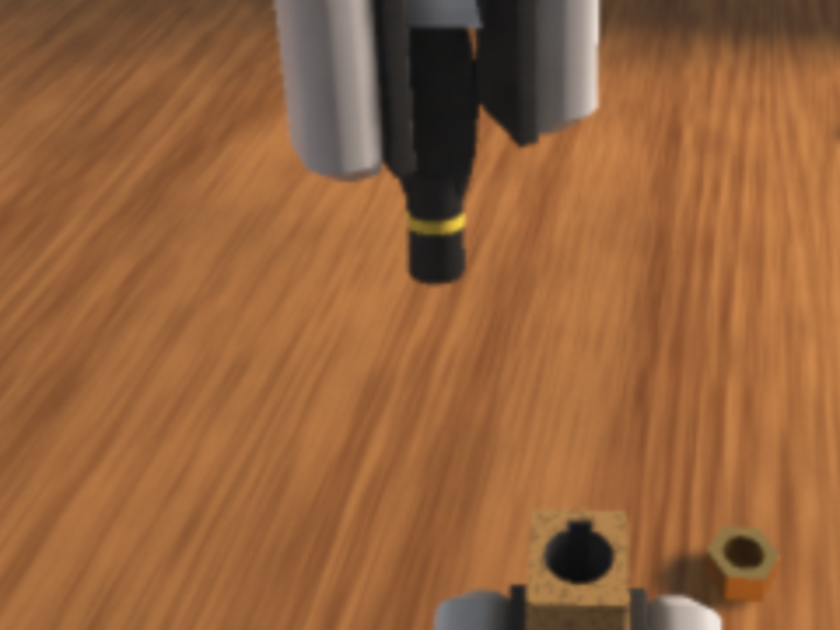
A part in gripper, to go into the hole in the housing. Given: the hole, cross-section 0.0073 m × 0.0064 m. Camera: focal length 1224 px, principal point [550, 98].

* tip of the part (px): [436, 273]
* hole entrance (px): [578, 555]
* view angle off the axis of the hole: 41°
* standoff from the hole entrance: 1.88 cm
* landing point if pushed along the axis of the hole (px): [443, 415]
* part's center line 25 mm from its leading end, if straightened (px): [425, 49]
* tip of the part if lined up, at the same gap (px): [581, 403]
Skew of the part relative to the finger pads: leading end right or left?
left
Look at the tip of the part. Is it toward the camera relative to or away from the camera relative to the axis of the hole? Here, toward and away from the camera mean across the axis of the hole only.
away
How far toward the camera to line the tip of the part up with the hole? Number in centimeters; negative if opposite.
1.94
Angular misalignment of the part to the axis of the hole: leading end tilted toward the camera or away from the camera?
toward
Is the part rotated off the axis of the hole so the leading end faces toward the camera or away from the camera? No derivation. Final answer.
toward
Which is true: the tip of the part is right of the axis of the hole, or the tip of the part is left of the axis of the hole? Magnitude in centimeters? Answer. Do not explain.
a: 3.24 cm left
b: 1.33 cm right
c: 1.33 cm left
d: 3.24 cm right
c
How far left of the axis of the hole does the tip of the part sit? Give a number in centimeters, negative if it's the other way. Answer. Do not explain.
1.33
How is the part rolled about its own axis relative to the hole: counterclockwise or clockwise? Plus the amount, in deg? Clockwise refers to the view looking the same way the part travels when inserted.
counterclockwise, 1°
